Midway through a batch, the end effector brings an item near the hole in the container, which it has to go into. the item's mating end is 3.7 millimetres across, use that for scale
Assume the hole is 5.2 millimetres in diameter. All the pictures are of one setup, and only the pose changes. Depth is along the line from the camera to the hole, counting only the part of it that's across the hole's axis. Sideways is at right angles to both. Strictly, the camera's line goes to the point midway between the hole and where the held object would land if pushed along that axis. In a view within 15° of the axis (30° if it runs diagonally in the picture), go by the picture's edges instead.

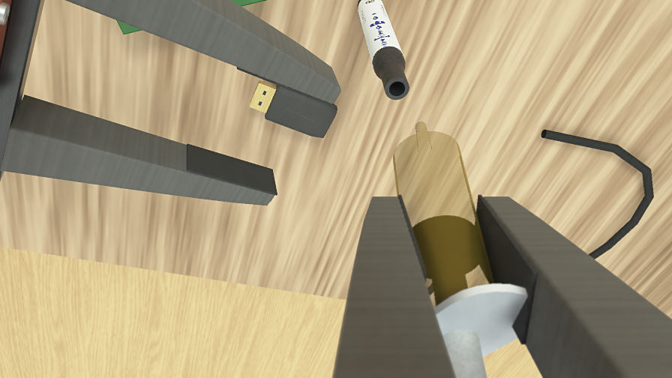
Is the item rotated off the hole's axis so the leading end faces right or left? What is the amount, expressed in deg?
6° right

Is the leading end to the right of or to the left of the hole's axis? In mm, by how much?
3.0 mm right

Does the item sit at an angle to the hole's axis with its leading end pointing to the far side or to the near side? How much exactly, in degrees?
7° to the near side

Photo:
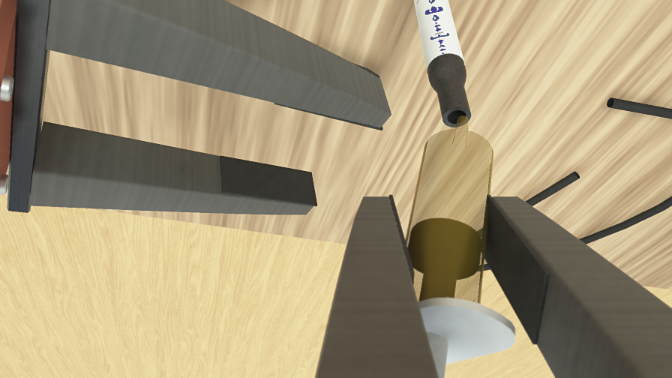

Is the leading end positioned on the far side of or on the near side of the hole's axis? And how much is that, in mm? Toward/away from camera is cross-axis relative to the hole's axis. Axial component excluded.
0.6 mm to the far side

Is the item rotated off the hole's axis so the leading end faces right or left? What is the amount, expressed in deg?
14° right

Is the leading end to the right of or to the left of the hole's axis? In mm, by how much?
1.5 mm right

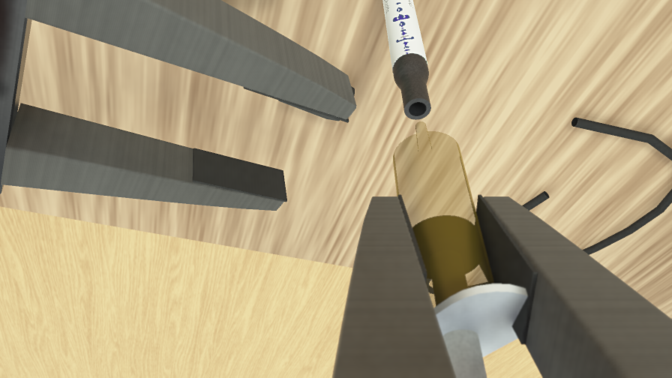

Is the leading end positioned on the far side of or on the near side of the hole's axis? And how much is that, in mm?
0.0 mm

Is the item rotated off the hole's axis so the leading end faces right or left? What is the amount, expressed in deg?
0°

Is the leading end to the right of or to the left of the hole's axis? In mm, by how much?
0.0 mm

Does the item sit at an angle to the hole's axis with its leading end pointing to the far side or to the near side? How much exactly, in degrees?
0°

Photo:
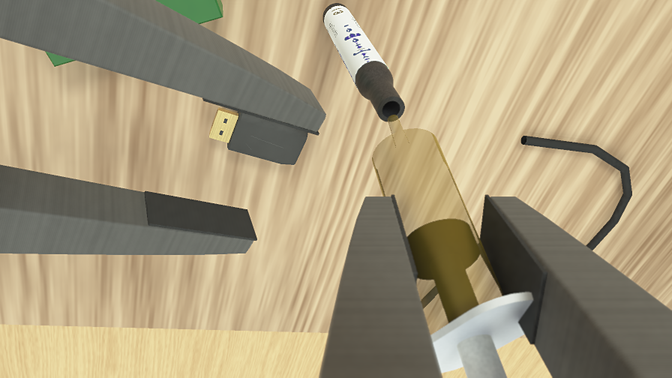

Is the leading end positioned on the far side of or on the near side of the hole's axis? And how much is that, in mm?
1.9 mm to the far side

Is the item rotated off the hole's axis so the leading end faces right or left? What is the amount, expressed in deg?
7° right

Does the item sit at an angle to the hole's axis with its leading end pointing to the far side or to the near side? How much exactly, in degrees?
13° to the near side
